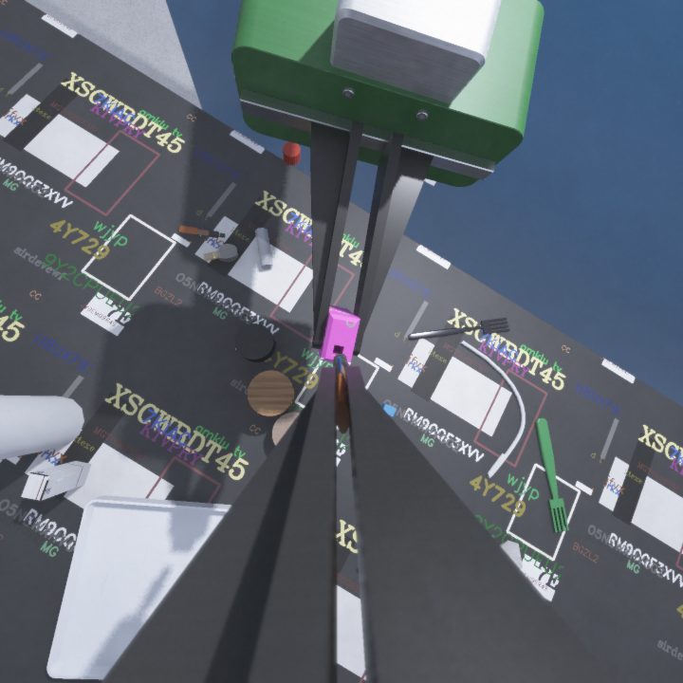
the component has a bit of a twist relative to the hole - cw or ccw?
ccw

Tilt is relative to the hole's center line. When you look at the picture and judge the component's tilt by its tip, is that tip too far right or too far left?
The tip is too far right.
